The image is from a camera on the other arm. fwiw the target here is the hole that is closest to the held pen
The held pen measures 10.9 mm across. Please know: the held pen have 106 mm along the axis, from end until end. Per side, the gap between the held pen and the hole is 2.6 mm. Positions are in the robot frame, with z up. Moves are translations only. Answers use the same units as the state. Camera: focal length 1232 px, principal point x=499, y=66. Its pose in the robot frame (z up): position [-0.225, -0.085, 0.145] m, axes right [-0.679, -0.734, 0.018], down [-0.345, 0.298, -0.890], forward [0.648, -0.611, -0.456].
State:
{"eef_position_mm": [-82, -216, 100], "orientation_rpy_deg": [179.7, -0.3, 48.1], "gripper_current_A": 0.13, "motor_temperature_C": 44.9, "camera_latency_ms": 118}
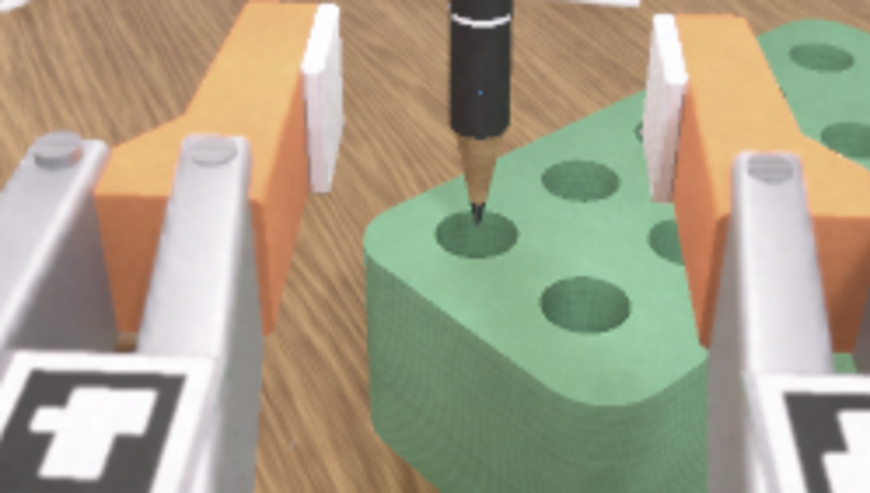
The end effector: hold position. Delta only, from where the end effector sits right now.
[0, 0, 0]

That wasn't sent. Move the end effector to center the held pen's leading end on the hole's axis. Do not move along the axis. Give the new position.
[-81, -217, 100]

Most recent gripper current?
0.13 A
